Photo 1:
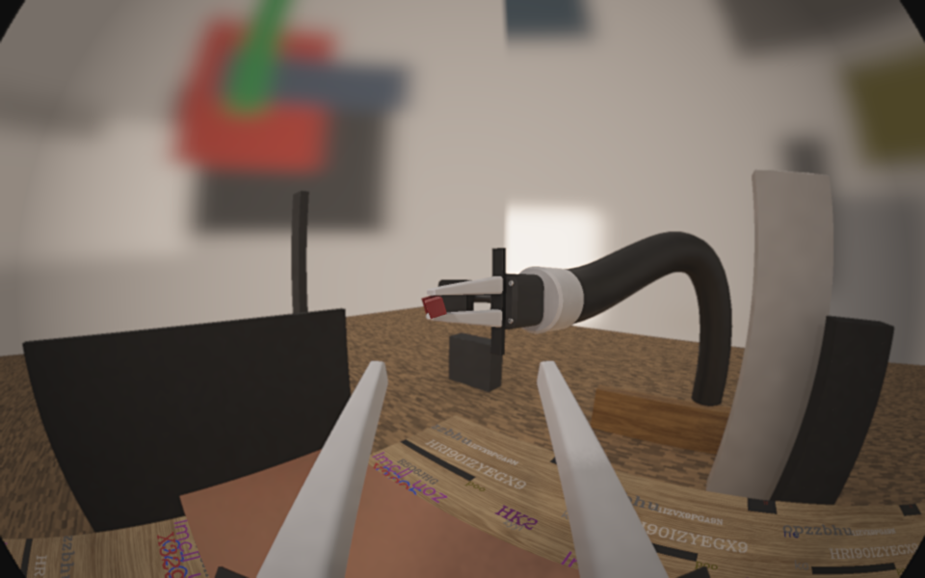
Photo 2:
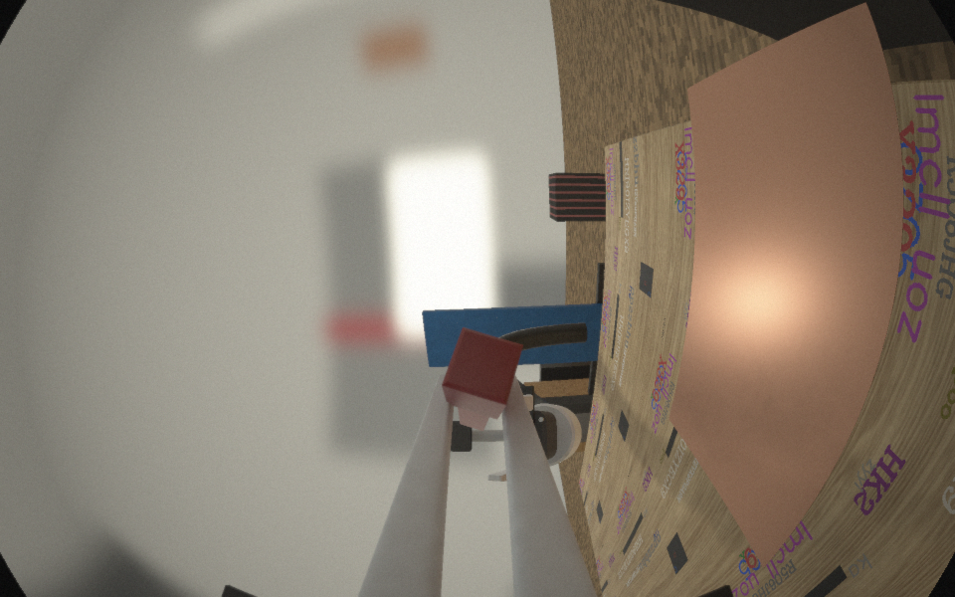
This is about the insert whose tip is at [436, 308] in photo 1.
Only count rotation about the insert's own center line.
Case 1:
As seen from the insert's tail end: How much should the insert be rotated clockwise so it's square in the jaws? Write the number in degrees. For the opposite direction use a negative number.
-17.4

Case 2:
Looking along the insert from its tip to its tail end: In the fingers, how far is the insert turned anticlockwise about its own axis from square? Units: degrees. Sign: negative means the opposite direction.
17.4

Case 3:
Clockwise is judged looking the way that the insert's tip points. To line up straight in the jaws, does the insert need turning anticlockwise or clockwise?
anticlockwise

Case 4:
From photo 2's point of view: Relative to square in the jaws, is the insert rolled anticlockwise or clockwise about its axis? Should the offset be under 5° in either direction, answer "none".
clockwise
